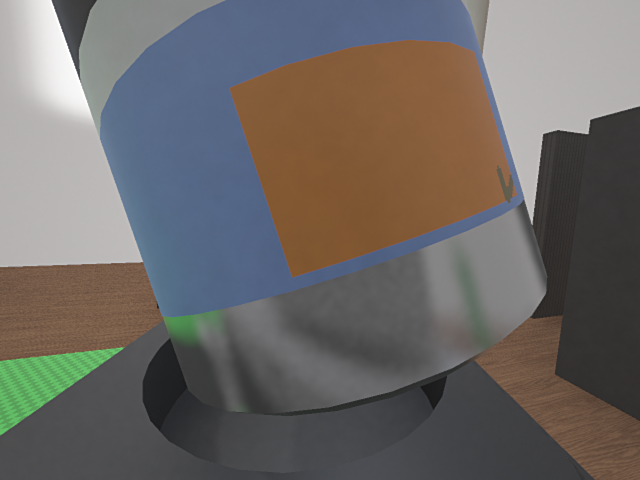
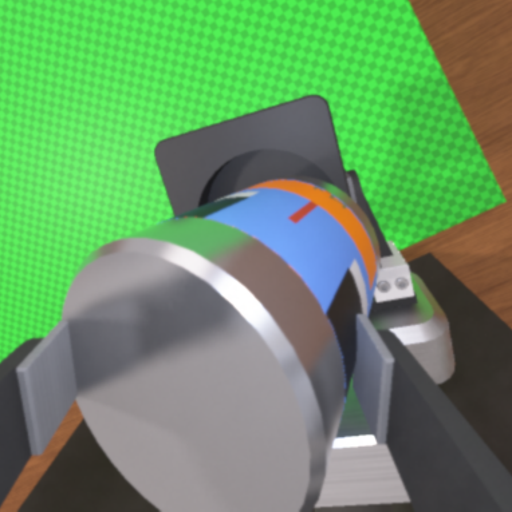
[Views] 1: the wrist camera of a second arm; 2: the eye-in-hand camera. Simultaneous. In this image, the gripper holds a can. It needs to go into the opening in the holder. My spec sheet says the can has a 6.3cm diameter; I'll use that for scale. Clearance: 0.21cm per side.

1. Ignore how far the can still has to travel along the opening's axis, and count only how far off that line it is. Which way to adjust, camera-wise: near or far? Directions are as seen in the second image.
Near.
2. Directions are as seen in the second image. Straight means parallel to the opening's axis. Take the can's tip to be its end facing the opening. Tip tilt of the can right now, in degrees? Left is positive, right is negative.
-18.2°
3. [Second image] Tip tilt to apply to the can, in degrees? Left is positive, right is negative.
+18.2°
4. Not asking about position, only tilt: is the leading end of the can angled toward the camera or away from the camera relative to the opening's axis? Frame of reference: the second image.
toward
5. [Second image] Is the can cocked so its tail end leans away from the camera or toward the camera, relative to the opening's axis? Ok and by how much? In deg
away, 2.5 degrees
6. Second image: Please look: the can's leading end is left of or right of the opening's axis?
right
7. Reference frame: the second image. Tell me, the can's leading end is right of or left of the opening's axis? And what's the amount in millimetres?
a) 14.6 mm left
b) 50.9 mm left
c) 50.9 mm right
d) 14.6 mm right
d
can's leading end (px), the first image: (351, 302)
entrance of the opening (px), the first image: (301, 335)
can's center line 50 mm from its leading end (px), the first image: (276, 73)
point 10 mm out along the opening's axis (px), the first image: (300, 297)
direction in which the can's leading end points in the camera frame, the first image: [0.31, 0.95, 0.03]
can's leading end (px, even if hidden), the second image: (299, 250)
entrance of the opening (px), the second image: (268, 223)
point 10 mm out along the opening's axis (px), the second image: (266, 230)
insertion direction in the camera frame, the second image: [0.14, -0.20, 0.97]
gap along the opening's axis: 12.6 mm
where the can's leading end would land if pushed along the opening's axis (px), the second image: (299, 239)
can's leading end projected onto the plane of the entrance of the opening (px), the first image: (350, 358)
